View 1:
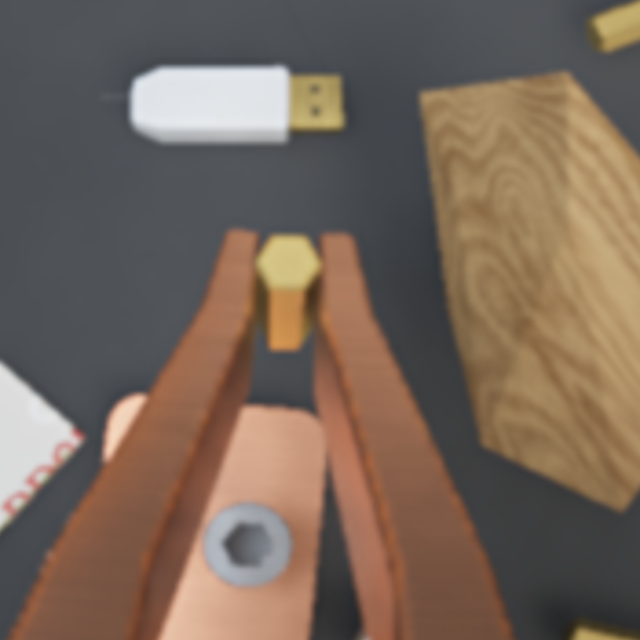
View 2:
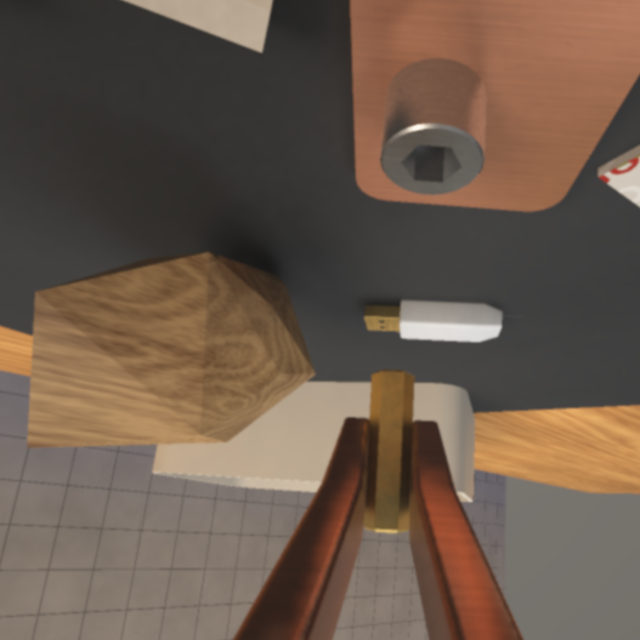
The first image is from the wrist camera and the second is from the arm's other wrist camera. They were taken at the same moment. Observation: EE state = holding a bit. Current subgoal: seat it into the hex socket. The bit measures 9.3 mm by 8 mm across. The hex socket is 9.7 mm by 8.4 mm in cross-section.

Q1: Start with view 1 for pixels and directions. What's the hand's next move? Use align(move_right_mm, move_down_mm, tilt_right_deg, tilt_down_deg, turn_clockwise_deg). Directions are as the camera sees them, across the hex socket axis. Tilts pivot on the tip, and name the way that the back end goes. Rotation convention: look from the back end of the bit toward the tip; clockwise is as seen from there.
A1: align(-6.8, 36.5, 1, 4, 2)
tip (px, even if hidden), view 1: (285, 326)
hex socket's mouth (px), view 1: (247, 544)
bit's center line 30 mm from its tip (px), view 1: (288, 268)
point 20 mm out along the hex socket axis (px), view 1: (247, 543)
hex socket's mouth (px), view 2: (431, 164)
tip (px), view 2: (393, 373)
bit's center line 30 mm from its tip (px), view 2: (386, 515)
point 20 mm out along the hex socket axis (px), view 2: (424, 279)
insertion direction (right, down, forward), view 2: [0.08, -0.96, 0.25]
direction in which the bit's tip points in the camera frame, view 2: [0.05, -0.98, 0.20]
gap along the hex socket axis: 24.1 mm
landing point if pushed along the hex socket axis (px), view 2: (400, 272)
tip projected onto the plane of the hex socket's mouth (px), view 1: (280, 353)
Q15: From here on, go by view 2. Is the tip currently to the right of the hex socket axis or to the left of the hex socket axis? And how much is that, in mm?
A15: left, 4.5 mm
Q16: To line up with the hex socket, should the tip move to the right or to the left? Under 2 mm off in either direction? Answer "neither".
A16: right
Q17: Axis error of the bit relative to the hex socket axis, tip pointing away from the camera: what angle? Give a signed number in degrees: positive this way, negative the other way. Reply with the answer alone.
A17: -4
